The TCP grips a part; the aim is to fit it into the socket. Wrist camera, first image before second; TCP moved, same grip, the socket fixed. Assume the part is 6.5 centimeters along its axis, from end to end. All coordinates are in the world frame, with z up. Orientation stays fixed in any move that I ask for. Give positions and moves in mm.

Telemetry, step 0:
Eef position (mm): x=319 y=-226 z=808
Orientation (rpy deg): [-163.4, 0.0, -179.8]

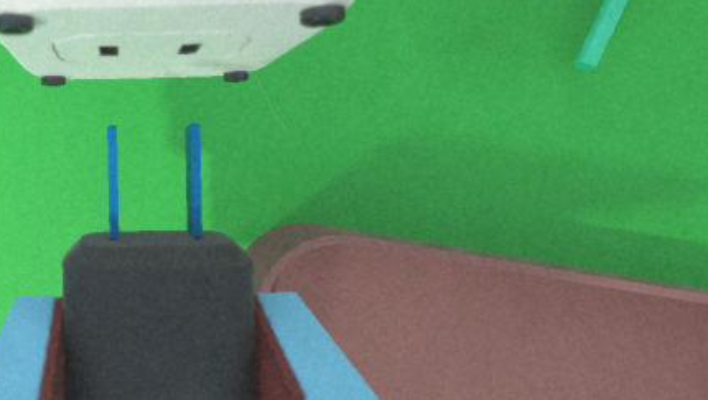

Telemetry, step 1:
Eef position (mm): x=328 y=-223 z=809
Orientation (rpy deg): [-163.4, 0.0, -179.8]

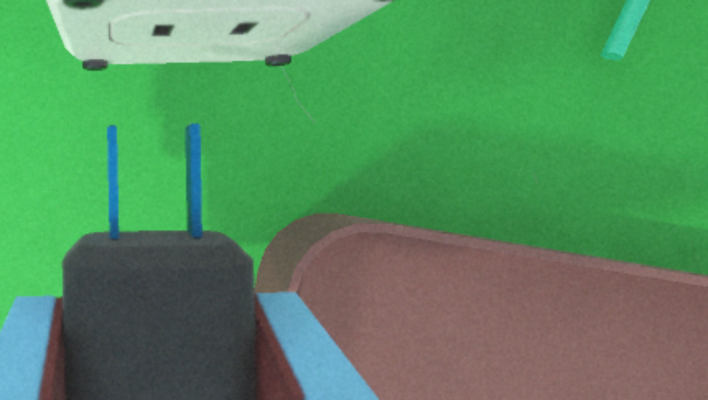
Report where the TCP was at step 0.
x=319 y=-226 z=808
